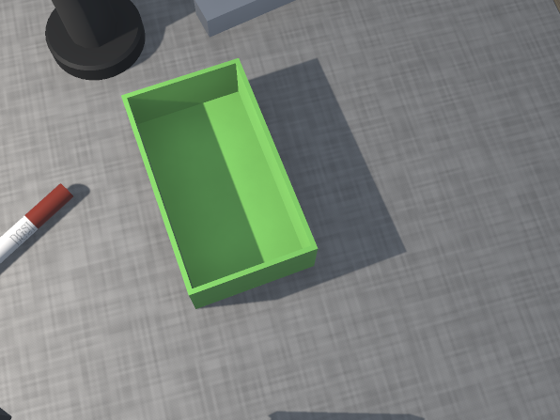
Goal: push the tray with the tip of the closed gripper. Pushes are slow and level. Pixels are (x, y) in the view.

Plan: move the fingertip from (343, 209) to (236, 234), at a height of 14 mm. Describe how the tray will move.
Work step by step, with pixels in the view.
In the view, it goes mostly left.
The center of mass is at (218, 184).
The push's line passes below the center of mass.
Pushing left, below the center of mass, turns it clockwise.
Answer: It slides, and turns clockwise by about 30° (seen from above).
